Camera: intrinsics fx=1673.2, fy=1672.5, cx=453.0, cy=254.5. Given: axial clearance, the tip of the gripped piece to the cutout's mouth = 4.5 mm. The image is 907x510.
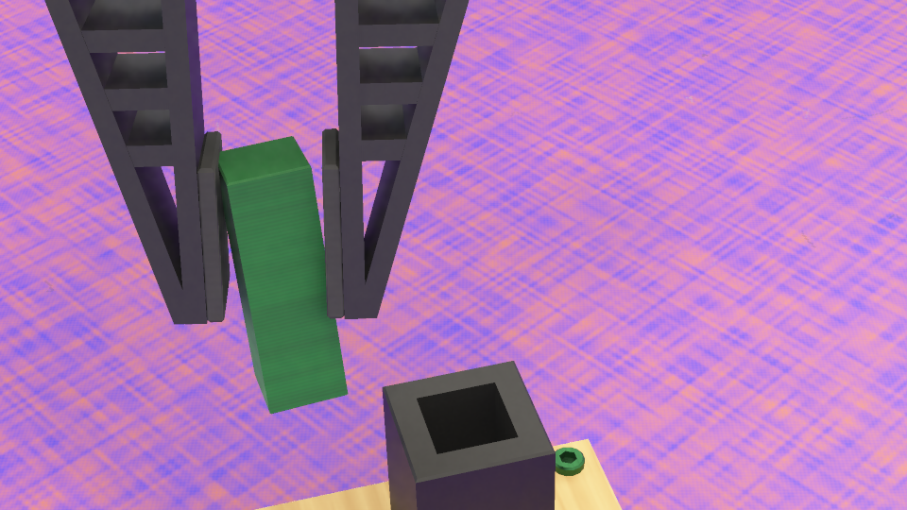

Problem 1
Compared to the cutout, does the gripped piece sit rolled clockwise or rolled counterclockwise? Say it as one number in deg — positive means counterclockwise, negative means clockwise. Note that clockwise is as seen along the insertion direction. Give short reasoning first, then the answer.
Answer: Across its lower end, its midline runs from (262, 395) to (339, 376)
Matched to the cutout, that would run from (262, 394) to (339, 377)
So it's rolled about 2° counterclockwise
Final answer: 2
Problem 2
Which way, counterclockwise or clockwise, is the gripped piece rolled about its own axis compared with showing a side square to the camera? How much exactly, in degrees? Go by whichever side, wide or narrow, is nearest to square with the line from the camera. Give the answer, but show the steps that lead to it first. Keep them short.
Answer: Across its lower end, its midline runs from (262, 395) to (339, 376)
Square to the camera, that would run from (261, 393) to (340, 378)
So it's rolled about 7° counterclockwise
Final answer: Counterclockwise, 7 degrees
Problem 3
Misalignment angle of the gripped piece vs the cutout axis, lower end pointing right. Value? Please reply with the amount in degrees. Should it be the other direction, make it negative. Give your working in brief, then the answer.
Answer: Lower end at (301, 385)
30 mm back along its center line: (269, 209)
If it were straight, that would be at (283, 229)
The difference has a component of 14.1 px left
At about 7.06 px/mm, that's 14.1 / 7.06 = 2.0 mm
Its top leans asin(2.0 / 30) = 4° that way, so its lower end points right
Final answer: 4
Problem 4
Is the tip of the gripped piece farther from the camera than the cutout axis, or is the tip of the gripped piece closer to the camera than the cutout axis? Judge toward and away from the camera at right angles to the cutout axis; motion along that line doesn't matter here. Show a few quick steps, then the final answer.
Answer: Lower end at (301, 385), cutout at (466, 417)
Gap along the axis ≈ 4.5 mm
Pushed straight in, it lands at (303, 407)
Its miss has a component of 22.5 px farther from the camera
Scale that way ≈ 4.53 px/mm
Offset = 22.5 / 4.53 = 5.0 mm
Final answer: Farther
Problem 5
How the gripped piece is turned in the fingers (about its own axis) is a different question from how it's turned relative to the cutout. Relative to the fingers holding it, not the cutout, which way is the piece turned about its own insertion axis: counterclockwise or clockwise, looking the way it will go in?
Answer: Counterclockwise
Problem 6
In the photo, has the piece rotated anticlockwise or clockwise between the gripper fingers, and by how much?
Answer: It has rotated 13° anticlockwise between the fingers.
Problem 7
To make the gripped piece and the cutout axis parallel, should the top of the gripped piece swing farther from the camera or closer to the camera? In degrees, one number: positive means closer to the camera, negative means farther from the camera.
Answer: 11
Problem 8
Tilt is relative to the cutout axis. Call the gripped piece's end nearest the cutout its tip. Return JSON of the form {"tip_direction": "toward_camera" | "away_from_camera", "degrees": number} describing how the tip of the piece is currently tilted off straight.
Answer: {"tip_direction": "toward_camera", "degrees": 11}
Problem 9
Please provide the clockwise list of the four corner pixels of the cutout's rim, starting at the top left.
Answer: (416, 398), (494, 382), (518, 437), (437, 454)
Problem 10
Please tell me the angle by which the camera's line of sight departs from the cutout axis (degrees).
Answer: 46 degrees
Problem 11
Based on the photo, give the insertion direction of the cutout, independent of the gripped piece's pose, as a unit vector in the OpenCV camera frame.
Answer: [0.03, 0.78, 0.62]
